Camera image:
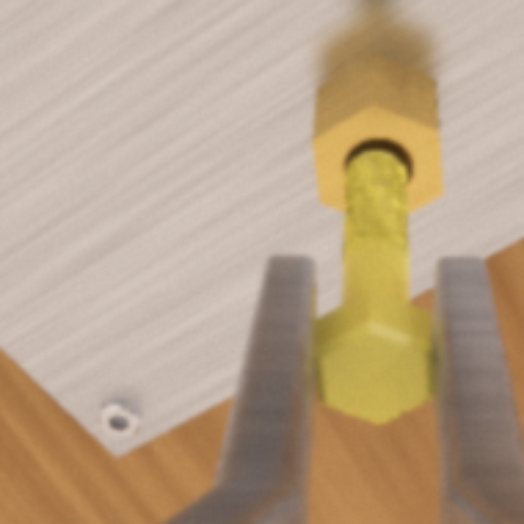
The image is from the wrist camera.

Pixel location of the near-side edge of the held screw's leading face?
(376, 150)
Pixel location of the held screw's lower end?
(376, 176)
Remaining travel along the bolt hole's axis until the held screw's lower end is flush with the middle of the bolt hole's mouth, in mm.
9 mm
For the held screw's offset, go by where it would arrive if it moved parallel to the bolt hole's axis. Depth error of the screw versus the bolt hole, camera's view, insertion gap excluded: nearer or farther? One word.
nearer
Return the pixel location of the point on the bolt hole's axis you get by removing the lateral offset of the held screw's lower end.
(378, 218)
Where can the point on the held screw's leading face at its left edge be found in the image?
(345, 176)
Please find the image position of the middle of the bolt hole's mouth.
(378, 168)
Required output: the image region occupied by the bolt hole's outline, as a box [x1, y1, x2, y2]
[343, 137, 414, 197]
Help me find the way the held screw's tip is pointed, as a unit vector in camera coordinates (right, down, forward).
[0.01, -0.55, 0.83]
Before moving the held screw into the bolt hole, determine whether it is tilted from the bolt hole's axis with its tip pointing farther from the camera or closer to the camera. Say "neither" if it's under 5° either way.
neither
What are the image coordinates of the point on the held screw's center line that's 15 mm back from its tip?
(375, 268)
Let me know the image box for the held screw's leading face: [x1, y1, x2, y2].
[346, 150, 406, 201]
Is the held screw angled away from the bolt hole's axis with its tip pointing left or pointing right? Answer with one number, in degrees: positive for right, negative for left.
0.0
